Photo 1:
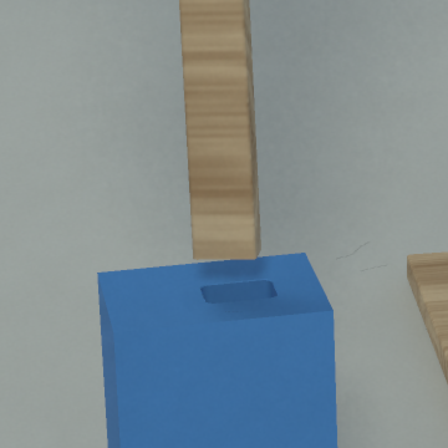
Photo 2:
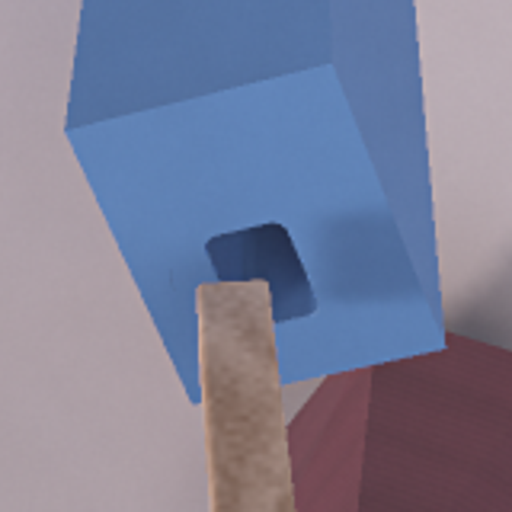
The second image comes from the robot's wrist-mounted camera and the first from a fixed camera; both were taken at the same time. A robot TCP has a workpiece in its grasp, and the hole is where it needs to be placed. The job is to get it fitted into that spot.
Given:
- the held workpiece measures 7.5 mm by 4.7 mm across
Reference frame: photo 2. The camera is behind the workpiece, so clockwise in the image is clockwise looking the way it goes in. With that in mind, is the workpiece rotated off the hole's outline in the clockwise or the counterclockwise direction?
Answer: It's rotated off in the clockwise direction.
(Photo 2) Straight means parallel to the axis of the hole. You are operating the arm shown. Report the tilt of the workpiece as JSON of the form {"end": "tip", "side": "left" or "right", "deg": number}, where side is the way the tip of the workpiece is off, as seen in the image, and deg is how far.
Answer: {"end": "tip", "side": "left", "deg": 5}
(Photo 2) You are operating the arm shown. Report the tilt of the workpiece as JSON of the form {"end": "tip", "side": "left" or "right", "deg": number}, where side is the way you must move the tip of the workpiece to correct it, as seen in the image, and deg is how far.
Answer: {"end": "tip", "side": "right", "deg": 5}
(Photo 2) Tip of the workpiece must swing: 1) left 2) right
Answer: 2
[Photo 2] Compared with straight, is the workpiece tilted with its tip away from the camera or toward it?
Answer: It's tilted with its tip away from the camera.
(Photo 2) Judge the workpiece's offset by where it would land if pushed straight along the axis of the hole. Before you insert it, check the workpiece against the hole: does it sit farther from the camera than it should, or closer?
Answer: Closer
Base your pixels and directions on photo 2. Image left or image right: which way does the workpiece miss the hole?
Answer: Image left
